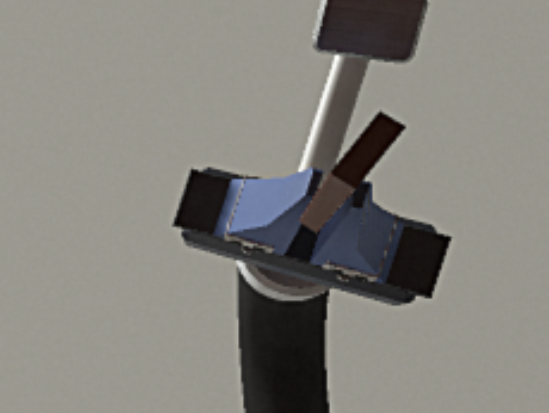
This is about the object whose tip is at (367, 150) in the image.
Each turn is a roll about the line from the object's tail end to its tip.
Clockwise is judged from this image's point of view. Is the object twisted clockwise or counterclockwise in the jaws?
Clockwise

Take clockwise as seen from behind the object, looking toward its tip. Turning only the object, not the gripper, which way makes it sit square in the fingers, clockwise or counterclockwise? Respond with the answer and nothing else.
Clockwise

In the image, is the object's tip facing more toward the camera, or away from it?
Toward
